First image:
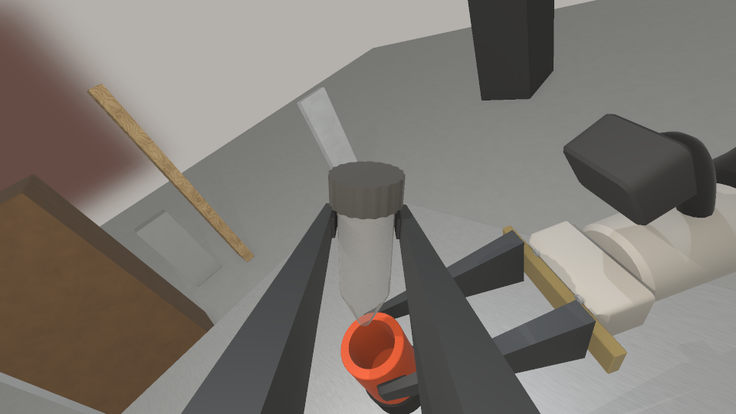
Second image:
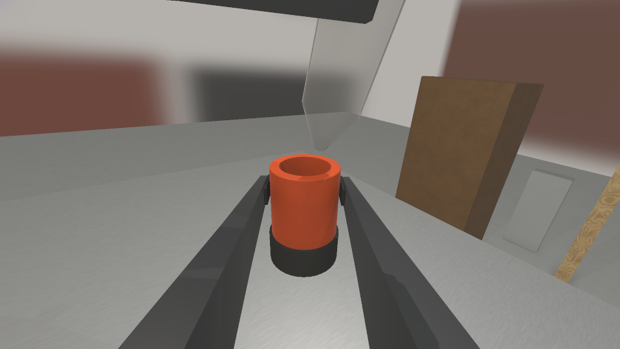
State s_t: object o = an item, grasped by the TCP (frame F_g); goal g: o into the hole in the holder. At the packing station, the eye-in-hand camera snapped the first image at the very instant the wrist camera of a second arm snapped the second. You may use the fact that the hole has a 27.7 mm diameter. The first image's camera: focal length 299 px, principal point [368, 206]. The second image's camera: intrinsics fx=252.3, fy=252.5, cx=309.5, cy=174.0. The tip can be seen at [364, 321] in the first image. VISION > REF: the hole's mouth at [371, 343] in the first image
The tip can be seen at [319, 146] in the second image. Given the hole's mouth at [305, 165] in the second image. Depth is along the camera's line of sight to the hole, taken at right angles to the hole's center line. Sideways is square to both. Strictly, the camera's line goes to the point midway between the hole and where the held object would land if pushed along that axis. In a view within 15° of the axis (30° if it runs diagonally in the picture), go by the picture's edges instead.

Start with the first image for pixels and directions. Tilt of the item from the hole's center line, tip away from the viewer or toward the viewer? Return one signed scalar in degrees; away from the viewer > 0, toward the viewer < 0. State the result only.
-0.6

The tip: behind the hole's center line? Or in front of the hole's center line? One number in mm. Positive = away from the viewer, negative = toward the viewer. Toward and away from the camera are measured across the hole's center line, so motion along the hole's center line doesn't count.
6.3

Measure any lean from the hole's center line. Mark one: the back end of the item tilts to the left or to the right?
right

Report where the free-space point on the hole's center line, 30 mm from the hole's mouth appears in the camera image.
[351, 316]

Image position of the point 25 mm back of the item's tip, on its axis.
[364, 286]

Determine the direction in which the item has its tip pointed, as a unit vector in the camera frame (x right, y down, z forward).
[-0.02, 0.90, 0.44]

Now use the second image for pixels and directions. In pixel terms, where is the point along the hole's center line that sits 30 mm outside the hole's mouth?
[306, 107]

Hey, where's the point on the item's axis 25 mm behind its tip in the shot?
[332, 104]

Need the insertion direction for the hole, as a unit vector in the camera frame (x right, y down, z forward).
[-0.02, 0.92, 0.40]

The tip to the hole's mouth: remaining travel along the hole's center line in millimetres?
10.9 mm

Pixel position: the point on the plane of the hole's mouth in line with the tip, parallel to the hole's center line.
[319, 166]

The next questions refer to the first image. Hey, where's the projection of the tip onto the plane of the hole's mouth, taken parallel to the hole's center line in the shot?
[370, 330]
